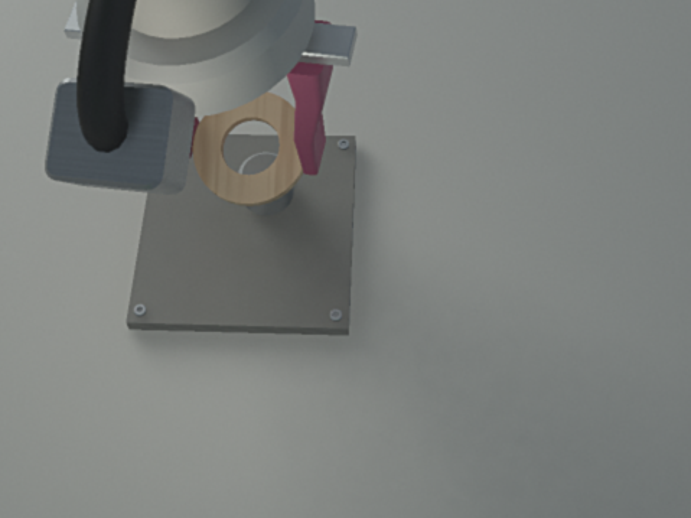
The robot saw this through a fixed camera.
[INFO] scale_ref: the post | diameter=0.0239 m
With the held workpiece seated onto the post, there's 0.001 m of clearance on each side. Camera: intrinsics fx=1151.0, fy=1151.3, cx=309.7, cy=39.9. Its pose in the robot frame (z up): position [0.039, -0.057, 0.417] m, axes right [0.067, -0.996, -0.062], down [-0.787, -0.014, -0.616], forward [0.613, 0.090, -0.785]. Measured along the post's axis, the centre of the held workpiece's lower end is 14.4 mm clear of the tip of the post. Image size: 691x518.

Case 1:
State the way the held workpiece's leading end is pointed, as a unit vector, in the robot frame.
[0.30, -0.06, -0.95]
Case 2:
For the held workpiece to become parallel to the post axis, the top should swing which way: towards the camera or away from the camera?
away
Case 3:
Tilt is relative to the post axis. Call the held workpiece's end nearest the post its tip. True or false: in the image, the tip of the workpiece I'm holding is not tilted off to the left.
True
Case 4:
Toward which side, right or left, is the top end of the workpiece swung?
left
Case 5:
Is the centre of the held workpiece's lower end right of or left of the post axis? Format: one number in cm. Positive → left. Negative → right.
0.33
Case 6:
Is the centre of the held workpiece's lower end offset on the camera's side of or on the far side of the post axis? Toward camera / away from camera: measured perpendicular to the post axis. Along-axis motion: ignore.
far side
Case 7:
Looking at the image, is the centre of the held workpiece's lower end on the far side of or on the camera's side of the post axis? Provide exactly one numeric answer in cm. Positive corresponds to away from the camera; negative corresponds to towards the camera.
0.40
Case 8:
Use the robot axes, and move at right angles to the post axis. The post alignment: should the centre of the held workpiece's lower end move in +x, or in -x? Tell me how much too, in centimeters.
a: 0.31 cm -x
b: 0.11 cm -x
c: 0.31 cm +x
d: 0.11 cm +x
a
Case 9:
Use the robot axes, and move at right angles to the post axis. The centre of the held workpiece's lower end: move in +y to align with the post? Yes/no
no
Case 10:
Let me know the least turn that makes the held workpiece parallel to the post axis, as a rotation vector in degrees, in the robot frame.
[3, 17, 0]
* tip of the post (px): (264, 172)
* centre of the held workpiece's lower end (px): (252, 149)
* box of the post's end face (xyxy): [242, 153, 286, 191]
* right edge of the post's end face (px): (285, 168)
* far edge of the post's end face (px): (260, 154)
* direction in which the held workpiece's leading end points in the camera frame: [0.13, 0.35, 0.93]
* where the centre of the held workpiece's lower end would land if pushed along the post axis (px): (255, 166)
